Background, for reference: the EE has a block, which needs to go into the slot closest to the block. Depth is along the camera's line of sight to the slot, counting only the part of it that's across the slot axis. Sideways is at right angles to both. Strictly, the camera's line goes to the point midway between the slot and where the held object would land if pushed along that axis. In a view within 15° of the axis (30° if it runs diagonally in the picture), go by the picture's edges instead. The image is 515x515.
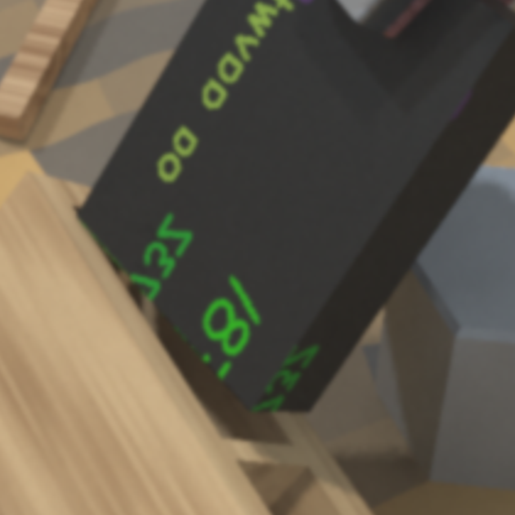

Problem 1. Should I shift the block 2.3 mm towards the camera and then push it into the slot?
No. That move goes the wrong way. Swing the block's back end 7° right, pivoting on its leading end. Roll it 3° clockwise, as seen from its back end. Shift the block 2.3 mm away from the camera. Then push it straight in.
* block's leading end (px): x=186, y=312
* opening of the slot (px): x=178, y=321
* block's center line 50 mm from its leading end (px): x=358, y=46
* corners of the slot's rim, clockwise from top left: x=71, y=205, x=142, y=222, x=294, y=446, x=221, y=438
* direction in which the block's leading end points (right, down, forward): [-0.50, 0.81, 0.31]
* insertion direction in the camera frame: [-0.58, 0.74, 0.35]
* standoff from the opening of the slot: 3.1 mm
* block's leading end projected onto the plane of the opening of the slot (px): x=175, y=326
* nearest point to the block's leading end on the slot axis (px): x=190, y=307
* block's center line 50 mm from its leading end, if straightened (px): x=389, y=71
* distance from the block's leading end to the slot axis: 2.3 mm
